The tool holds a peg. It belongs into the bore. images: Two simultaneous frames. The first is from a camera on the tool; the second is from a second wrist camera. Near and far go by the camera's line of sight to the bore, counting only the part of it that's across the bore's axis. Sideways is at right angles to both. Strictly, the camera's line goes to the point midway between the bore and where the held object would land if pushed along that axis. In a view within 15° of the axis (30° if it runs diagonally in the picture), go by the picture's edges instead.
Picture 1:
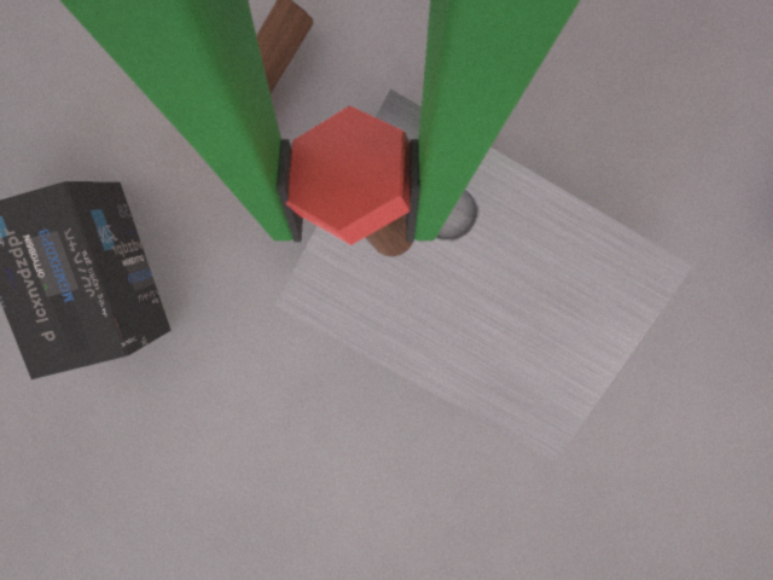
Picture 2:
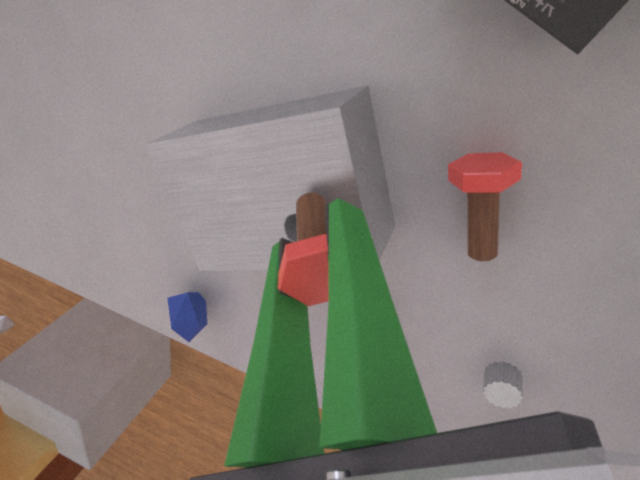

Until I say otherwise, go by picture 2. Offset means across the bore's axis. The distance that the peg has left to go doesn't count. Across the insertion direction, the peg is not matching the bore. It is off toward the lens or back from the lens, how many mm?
Toward the lens, 15 mm.
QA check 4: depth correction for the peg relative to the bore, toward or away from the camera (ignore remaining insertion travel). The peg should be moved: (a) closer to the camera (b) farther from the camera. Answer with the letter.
b
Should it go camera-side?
No.
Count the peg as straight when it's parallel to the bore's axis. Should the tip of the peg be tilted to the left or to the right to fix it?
The tip should be tilted to the right.
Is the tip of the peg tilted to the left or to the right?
The tip is tilted to the left.
